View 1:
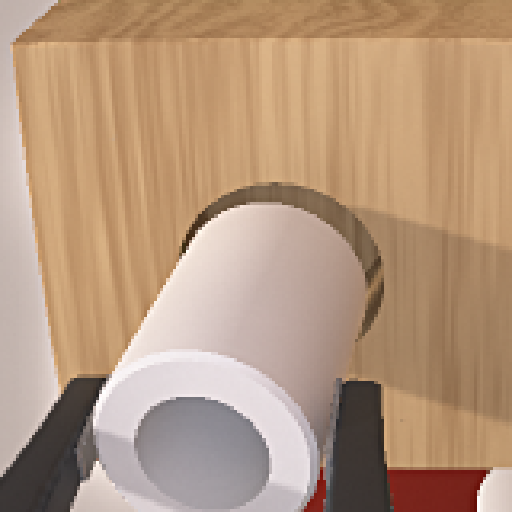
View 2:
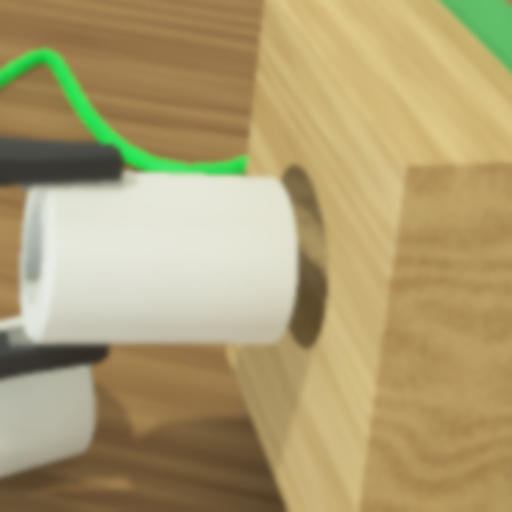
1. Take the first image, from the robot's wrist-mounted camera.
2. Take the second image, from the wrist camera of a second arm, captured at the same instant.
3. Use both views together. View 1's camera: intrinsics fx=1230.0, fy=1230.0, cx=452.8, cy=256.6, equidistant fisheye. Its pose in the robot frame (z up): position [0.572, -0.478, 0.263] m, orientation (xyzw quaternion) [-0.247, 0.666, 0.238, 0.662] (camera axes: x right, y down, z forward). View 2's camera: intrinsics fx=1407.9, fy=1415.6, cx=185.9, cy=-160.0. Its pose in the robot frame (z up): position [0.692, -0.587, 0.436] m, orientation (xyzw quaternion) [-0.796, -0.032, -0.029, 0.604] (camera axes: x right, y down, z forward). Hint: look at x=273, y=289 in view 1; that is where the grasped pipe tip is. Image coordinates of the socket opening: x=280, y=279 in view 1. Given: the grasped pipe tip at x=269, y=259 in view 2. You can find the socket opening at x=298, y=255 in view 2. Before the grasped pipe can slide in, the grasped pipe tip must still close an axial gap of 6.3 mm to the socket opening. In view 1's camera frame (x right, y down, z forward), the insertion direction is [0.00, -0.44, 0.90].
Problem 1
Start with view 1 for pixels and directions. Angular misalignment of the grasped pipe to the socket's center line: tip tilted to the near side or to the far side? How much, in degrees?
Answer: Near side, 1.5°
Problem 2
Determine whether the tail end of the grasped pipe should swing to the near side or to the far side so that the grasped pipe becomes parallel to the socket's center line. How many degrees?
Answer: Near side, 1.5°
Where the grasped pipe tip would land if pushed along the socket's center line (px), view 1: x=278, y=271
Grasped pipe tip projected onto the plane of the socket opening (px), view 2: x=301, y=257
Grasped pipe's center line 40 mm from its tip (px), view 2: x=63, y=254
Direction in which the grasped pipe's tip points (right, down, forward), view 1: [0.08, -0.44, 0.89]
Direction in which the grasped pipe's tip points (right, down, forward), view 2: [0.96, 0.10, 0.26]
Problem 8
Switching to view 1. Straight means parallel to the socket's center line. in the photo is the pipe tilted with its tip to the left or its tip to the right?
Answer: right
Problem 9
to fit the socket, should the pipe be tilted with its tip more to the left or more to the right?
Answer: left
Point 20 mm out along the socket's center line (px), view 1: x=264, y=340
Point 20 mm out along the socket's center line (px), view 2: x=198, y=260
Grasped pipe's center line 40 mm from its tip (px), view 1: x=212, y=431
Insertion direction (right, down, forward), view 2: [0.97, 0.02, 0.24]
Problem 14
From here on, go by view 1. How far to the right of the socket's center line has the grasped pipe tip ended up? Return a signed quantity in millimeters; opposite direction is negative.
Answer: -1
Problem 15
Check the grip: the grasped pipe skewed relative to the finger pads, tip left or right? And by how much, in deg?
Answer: Right, 4.6°
